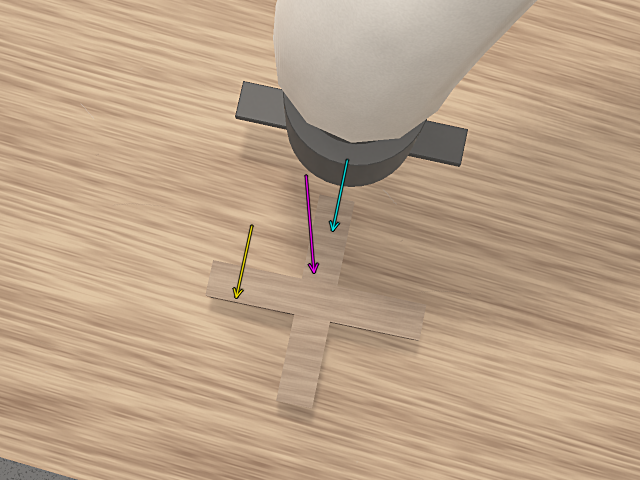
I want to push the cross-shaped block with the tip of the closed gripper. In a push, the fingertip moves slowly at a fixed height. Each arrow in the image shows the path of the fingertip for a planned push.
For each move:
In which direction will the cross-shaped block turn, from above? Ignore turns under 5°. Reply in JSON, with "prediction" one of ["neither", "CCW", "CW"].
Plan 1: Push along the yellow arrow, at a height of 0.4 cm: {"prediction": "CCW"}
